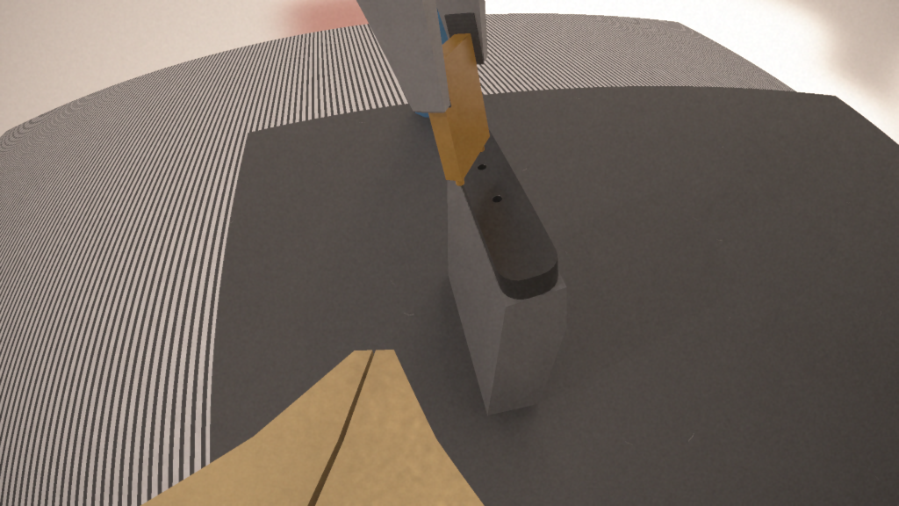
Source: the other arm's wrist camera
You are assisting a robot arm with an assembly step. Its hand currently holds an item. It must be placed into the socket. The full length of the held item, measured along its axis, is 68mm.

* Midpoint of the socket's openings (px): (489, 182)
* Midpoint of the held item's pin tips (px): (471, 166)
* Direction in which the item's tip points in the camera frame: [0.20, 0.68, 0.70]
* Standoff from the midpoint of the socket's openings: 13.7 mm
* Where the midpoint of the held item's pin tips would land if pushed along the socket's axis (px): (475, 185)
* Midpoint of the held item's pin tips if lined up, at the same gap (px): (485, 162)
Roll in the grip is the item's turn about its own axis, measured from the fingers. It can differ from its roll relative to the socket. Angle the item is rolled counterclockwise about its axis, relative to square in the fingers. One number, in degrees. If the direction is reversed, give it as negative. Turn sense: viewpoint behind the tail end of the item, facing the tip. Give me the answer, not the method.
0.0
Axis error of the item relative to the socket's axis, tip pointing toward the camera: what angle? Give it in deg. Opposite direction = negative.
1.8
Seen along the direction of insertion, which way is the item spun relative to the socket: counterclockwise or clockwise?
It's spun clockwise.
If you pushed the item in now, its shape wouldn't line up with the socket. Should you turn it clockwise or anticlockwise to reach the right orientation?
Turn it anticlockwise.
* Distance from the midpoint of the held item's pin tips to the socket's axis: 7.9 mm
